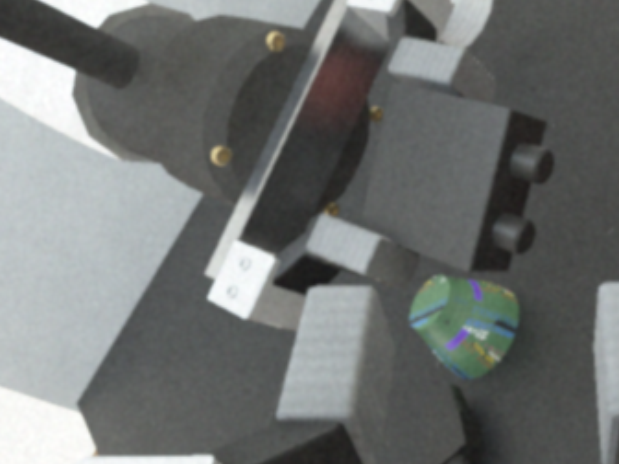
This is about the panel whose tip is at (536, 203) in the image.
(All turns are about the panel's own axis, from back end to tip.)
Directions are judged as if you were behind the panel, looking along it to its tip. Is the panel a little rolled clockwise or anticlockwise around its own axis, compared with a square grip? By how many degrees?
16° clockwise
